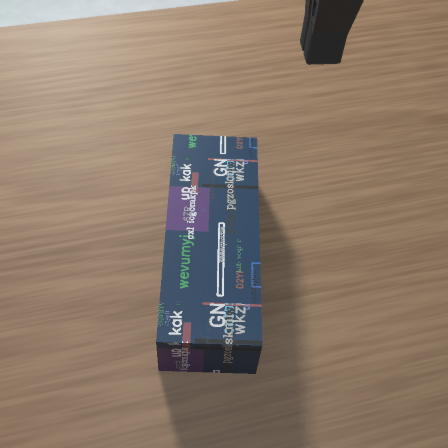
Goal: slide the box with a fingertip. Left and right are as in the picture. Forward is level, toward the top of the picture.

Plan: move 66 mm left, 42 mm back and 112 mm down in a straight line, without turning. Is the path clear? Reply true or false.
false
